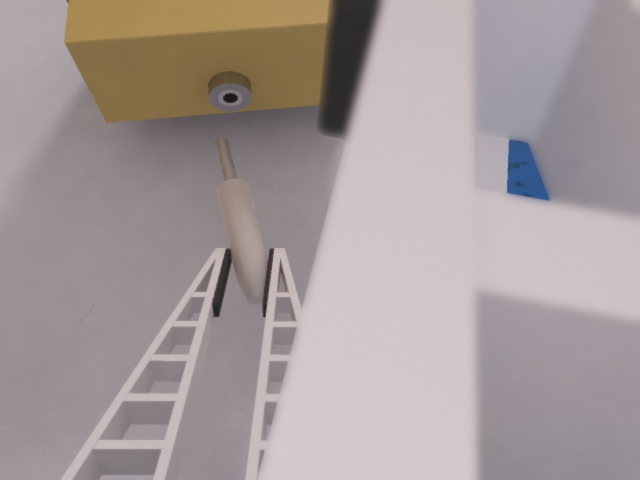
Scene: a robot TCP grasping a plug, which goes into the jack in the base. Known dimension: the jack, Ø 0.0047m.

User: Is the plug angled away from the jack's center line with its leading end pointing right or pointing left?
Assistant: left
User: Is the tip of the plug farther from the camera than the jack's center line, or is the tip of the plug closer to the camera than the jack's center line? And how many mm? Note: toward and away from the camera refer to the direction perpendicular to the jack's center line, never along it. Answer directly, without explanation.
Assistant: farther, 6.1 mm
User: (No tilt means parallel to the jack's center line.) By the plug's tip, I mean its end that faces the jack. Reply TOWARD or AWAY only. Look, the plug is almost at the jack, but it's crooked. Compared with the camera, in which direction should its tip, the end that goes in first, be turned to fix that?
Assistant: TOWARD
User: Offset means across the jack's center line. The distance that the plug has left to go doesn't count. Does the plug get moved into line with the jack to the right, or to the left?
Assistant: right
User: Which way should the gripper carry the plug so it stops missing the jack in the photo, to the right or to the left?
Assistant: It should carry it to the right.
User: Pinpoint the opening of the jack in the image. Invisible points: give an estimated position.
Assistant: (230, 98)
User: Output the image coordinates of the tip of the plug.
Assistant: (221, 140)
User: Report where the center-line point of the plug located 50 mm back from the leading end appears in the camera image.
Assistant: (255, 283)
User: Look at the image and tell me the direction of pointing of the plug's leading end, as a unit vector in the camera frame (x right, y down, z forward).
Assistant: [-0.26, -0.87, 0.43]
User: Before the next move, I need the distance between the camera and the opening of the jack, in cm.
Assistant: 18.7 cm
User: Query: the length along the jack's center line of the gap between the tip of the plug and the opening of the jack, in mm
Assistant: 11.6 mm
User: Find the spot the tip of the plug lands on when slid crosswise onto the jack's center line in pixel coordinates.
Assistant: (232, 127)
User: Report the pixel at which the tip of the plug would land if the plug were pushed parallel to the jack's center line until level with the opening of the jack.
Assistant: (220, 110)
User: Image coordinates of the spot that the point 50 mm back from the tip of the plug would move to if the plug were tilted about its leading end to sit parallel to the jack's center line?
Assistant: (228, 288)
